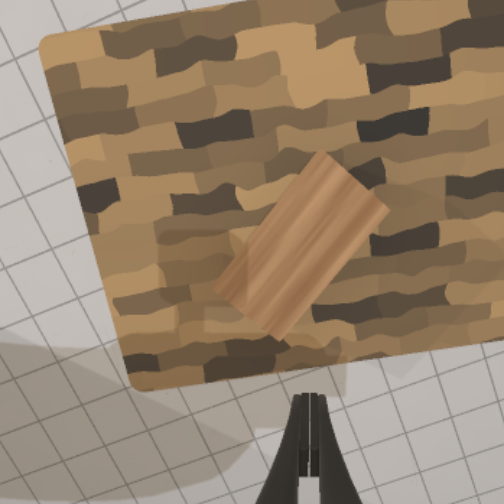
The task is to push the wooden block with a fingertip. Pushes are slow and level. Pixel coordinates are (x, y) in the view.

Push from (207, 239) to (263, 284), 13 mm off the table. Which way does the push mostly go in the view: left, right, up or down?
right

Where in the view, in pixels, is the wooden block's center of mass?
(299, 246)

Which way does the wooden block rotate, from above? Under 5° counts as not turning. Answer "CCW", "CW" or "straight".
CCW
